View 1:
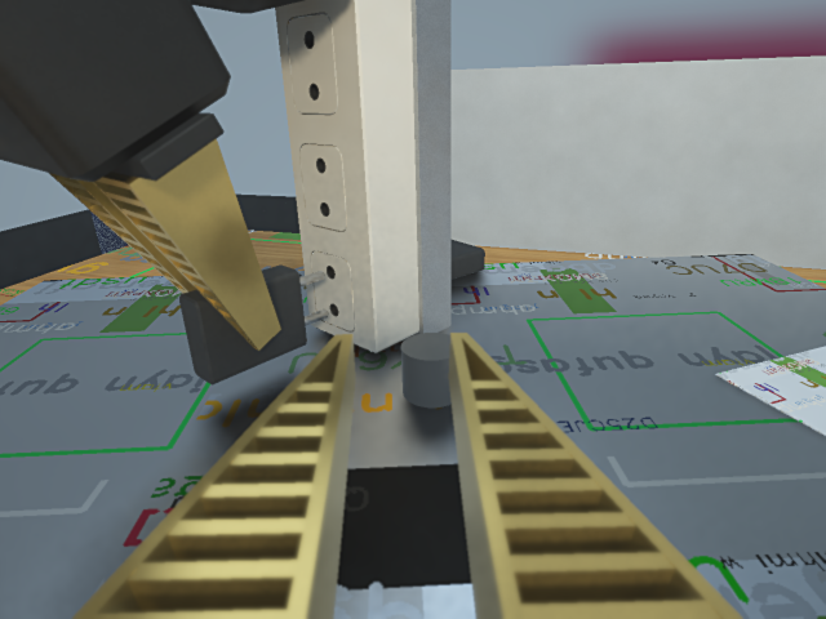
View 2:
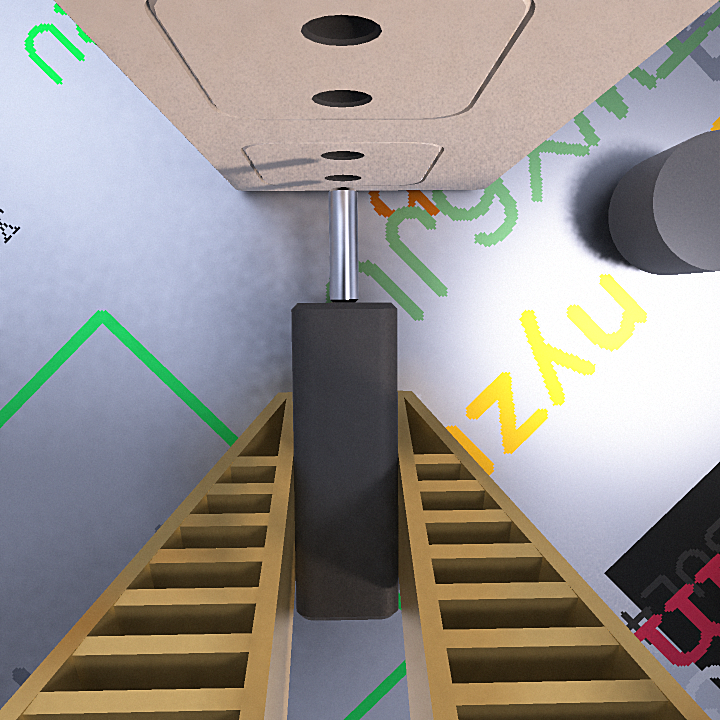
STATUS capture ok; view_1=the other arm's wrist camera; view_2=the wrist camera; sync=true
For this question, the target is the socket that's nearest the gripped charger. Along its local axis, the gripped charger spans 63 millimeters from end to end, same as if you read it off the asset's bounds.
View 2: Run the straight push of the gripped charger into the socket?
Yes. It's lined up and straight, so slide it straight in.
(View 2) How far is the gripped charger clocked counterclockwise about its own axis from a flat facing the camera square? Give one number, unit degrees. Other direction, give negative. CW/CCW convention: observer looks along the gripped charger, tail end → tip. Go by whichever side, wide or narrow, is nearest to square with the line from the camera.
0
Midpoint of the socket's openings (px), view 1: (332,291)
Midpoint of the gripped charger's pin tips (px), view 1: (324,294)
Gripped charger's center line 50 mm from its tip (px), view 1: (226,329)
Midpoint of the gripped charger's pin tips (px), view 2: (343,198)
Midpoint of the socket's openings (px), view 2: (342,167)
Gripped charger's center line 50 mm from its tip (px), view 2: (346,498)
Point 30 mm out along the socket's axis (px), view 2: (344,351)
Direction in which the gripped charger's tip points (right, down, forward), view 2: [-0.01, -1.00, -0.08]
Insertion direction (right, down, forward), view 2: [-0.01, -1.00, -0.08]
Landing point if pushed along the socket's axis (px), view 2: (342,167)
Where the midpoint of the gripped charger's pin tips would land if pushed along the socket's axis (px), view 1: (332,291)
